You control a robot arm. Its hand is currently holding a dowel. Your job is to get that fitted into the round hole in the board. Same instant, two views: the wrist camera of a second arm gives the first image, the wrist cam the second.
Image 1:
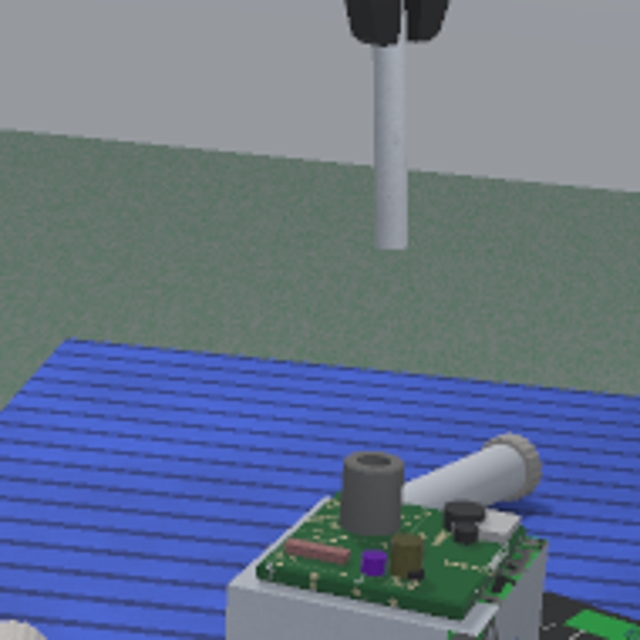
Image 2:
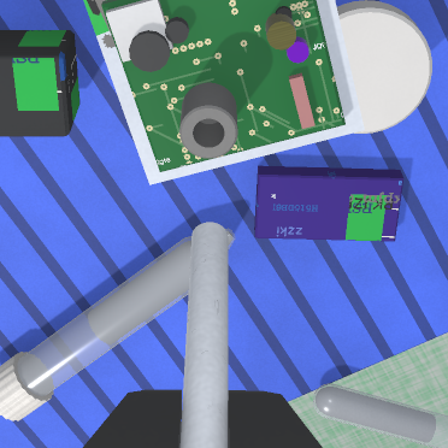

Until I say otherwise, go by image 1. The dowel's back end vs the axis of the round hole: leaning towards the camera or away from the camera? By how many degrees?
4.1° away
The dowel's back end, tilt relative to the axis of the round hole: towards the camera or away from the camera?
away
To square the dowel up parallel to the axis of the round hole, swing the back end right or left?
right
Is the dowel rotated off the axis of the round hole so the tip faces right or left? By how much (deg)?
5.1° right
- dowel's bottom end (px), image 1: (391, 246)
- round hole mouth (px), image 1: (374, 460)
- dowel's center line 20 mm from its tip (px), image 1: (390, 123)
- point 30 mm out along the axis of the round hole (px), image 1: (387, 290)
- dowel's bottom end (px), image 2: (209, 236)
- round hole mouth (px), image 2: (208, 133)
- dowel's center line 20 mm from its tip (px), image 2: (207, 333)
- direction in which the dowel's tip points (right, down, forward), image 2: [0.00, -0.56, 0.83]
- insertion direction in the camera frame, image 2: [-0.02, -0.46, 0.89]
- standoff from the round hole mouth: 37.6 mm
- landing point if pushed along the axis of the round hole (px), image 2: (211, 130)
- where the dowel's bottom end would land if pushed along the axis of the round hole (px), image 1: (375, 462)
